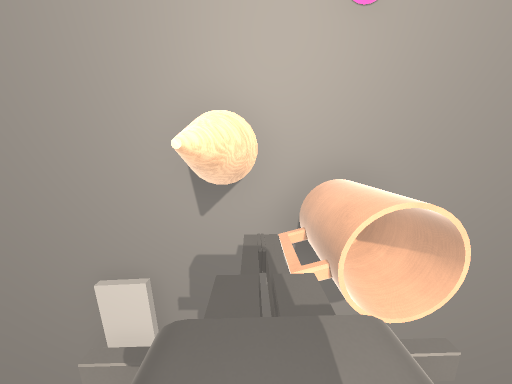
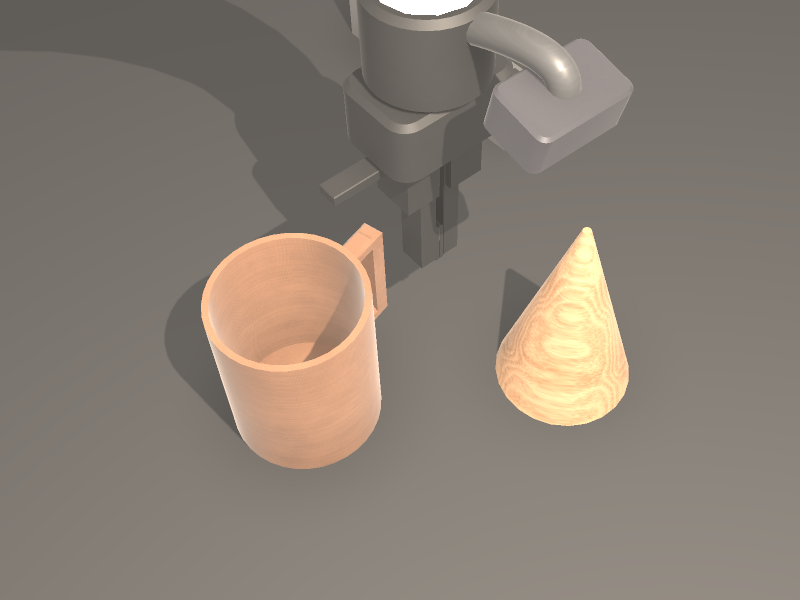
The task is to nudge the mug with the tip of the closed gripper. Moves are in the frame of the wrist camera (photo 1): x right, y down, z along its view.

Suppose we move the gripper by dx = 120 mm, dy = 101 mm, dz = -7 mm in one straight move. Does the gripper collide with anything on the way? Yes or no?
Yes

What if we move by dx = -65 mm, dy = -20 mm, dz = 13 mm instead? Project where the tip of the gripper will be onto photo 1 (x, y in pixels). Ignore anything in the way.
(183, 214)

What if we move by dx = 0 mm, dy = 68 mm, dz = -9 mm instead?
(260, 339)

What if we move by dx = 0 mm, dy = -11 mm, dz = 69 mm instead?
(259, 217)

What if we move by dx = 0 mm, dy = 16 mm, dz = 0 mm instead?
(260, 263)

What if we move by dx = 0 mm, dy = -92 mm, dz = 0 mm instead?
(260, 124)
